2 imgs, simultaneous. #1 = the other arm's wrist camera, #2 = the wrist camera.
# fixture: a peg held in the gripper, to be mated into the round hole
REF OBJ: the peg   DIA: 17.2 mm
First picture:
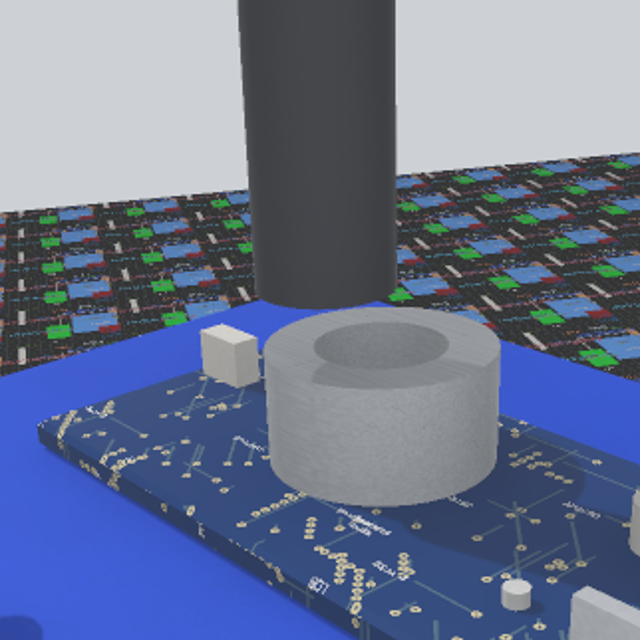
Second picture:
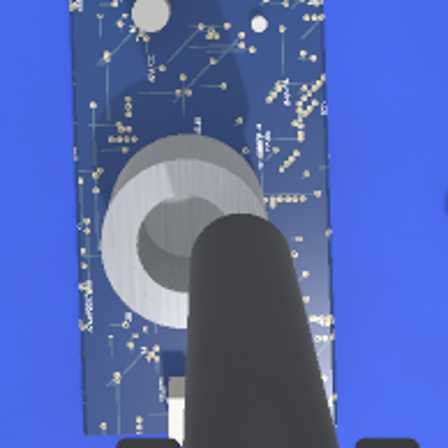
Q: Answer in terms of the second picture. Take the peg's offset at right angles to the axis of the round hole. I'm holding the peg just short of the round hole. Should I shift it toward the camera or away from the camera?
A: I should shift it away from the camera.

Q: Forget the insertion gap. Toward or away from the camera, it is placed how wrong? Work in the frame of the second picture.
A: Too much toward the camera

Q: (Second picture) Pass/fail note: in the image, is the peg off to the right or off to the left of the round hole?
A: Off to the right

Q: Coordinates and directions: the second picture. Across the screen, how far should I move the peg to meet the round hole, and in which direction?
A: 9.4 mm to the left
